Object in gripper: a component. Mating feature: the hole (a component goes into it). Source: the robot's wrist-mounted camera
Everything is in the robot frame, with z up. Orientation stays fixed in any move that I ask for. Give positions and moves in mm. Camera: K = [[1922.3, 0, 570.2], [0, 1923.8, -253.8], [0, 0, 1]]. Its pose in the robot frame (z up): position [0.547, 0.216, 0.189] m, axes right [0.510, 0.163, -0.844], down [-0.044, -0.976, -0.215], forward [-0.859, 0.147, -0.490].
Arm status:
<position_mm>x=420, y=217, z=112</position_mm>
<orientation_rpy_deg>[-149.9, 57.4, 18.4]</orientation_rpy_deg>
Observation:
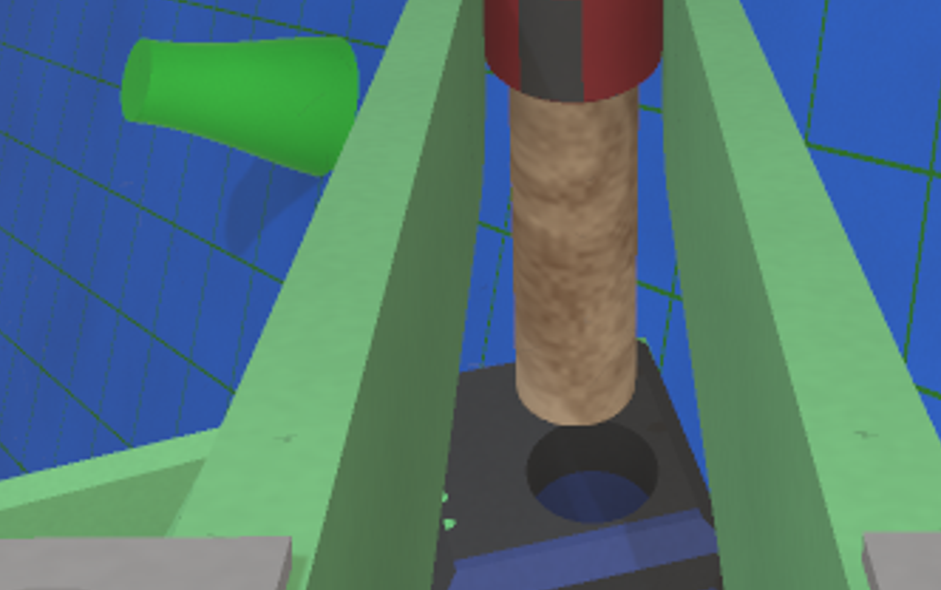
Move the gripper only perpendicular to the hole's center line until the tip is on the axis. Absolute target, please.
x=421, y=217, z=111
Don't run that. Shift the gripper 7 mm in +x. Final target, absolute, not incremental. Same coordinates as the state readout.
x=427, y=217, z=112
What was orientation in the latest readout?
[-149.9, 57.4, 18.4]
